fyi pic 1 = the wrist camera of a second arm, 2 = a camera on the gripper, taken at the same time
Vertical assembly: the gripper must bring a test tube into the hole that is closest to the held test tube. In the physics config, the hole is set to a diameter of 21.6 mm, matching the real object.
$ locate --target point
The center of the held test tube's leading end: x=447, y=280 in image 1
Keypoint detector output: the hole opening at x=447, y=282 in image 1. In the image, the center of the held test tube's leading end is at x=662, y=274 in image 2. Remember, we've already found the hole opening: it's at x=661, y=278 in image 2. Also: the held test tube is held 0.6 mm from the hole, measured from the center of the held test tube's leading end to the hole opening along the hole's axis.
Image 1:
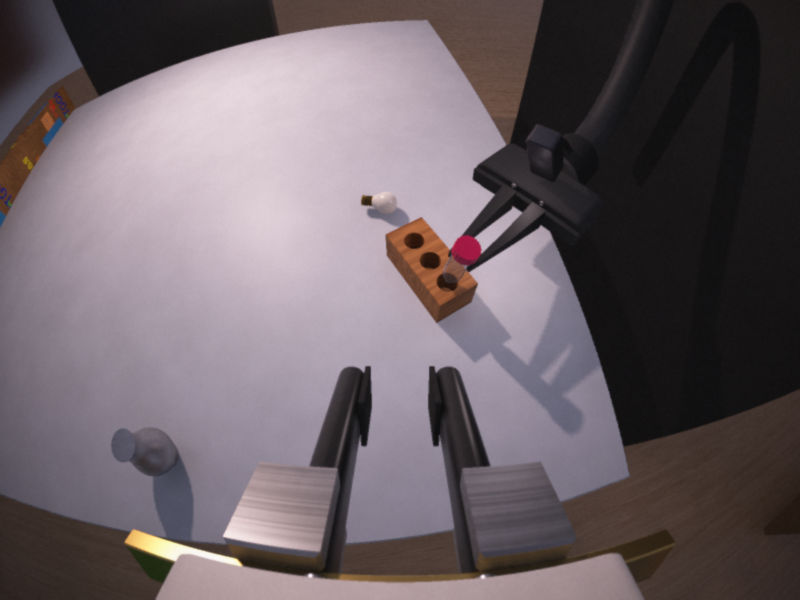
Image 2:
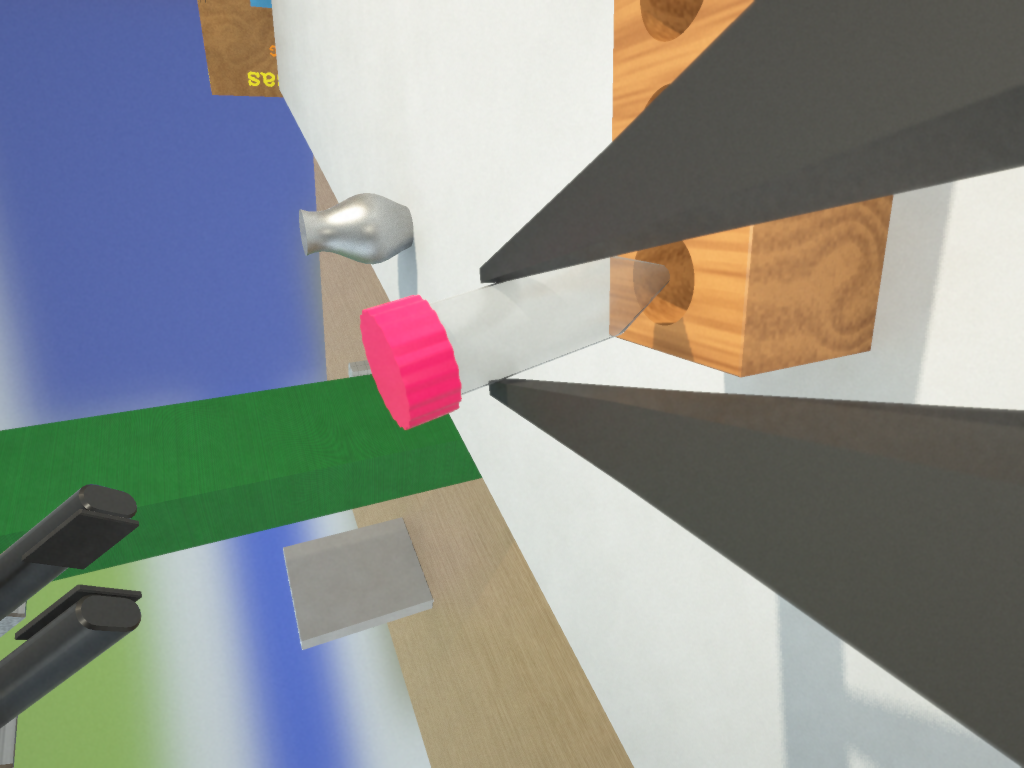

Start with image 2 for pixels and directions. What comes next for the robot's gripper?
Swing the test tube's back end 10.3° up in the image, pivoting on its tip. Move the test tube 1.2 mm farther from the camera. Then guide it straight in.
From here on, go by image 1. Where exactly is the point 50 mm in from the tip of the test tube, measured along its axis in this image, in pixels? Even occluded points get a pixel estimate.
x=462, y=257
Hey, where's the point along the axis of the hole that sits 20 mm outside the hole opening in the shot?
x=449, y=271
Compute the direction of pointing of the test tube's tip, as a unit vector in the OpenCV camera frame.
[-0.13, 0.35, 0.93]
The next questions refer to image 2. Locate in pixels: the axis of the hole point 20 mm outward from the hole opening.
x=587, y=286
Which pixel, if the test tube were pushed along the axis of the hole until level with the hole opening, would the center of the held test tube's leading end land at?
x=664, y=274
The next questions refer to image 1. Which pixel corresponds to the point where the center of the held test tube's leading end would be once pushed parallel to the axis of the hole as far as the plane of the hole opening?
x=447, y=280
